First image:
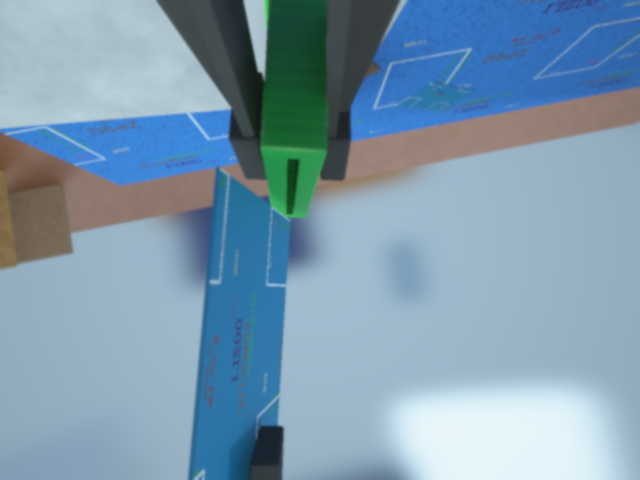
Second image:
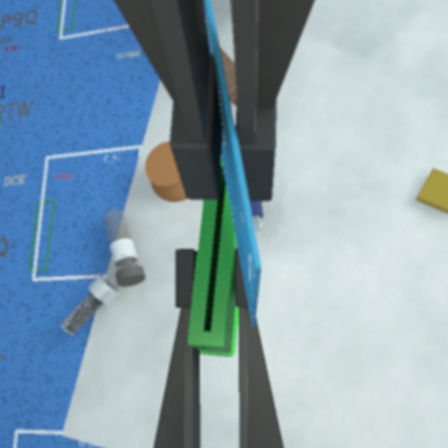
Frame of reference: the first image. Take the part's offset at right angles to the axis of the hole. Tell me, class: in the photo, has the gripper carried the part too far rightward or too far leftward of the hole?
It has carried it too far leftward.
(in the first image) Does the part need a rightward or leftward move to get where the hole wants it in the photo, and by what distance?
Rightward, 7 mm
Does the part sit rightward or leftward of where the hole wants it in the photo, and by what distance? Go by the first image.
Leftward, 7 mm
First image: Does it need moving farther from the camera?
No.
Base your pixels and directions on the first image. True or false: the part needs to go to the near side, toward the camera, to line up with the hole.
True
